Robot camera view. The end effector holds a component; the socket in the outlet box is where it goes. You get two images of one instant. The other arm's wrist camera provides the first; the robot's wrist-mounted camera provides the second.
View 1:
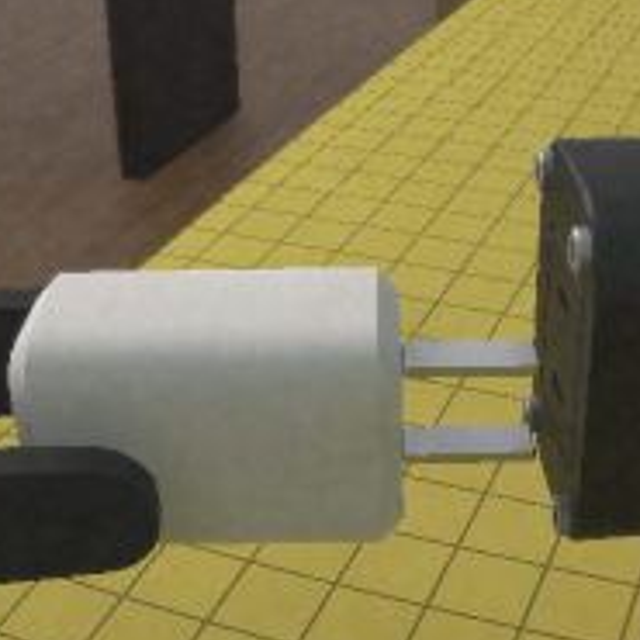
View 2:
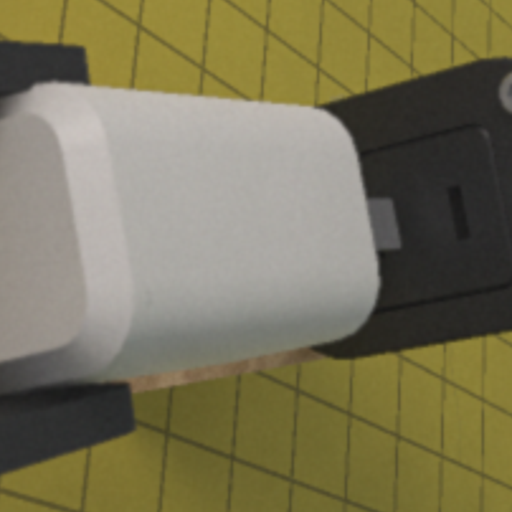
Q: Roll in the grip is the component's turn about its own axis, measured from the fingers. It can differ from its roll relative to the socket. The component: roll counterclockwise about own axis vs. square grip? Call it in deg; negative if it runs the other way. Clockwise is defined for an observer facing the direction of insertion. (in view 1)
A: 7
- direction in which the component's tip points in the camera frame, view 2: [0.52, -0.03, 0.85]
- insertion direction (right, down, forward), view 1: [0.99, -0.05, 0.15]
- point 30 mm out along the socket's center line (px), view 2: [278, 242]
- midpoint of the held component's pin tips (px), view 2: [351, 235]
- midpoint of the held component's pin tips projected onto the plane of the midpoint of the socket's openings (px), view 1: [556, 399]

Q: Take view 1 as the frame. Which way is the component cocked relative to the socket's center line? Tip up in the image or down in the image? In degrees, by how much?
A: down, 2 degrees

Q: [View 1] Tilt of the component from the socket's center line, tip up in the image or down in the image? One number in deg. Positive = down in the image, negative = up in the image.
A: 2
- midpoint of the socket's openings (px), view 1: [560, 346]
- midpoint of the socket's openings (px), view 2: [415, 222]
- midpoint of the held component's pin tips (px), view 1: [535, 401]
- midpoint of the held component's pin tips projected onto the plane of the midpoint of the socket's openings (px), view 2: [362, 233]

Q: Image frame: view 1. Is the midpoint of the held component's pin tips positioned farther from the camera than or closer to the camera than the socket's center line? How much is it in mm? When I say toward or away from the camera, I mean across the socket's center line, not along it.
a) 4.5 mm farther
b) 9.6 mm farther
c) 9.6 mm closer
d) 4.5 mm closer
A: a
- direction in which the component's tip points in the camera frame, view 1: [1.00, -0.01, 0.10]
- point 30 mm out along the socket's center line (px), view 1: [315, 358]

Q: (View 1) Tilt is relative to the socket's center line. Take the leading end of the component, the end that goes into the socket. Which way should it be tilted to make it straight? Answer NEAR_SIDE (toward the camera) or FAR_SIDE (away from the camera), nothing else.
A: FAR_SIDE

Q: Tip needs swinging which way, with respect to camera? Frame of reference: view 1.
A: Away from the camera.
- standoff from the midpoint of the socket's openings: 2.7 mm
